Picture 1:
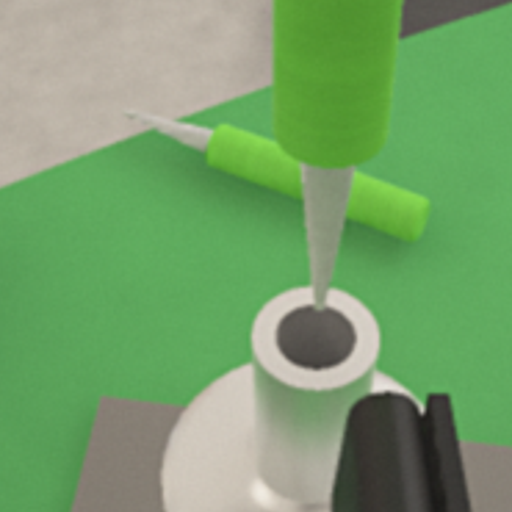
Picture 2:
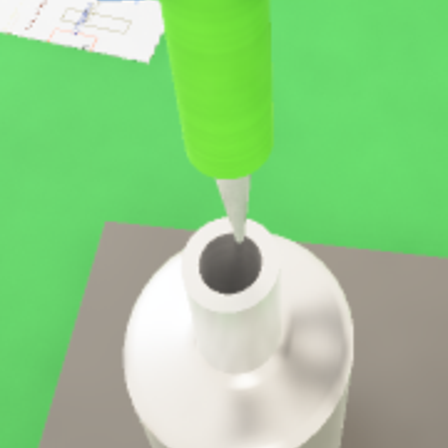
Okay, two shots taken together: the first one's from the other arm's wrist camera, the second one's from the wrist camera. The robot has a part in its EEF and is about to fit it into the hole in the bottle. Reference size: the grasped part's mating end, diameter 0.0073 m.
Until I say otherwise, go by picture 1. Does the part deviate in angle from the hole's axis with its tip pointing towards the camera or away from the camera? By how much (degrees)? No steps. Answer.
0°
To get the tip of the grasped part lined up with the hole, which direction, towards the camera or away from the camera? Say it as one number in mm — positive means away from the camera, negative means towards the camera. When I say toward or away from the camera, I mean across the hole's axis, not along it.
2.1
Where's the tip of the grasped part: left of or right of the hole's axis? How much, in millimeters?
0.2 mm right
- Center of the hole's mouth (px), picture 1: (315, 336)
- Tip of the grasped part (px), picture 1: (319, 306)
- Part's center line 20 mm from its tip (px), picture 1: (325, 205)
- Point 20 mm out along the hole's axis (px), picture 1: (321, 244)
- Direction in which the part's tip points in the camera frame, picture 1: [0.00, 0.55, 0.83]
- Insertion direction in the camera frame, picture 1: [0.00, 0.55, 0.83]
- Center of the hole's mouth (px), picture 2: (230, 262)
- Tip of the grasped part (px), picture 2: (239, 238)
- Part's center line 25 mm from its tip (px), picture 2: (232, 167)
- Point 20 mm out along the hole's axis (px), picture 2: (224, 212)
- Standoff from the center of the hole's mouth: 9.8 mm
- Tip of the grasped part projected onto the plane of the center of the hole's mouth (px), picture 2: (242, 262)
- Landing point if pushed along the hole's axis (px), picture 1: (316, 348)
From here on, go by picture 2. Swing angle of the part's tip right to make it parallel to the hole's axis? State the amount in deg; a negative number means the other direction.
0
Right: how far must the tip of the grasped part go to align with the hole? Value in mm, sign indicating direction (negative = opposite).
-2.1
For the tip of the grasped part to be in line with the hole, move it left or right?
Left
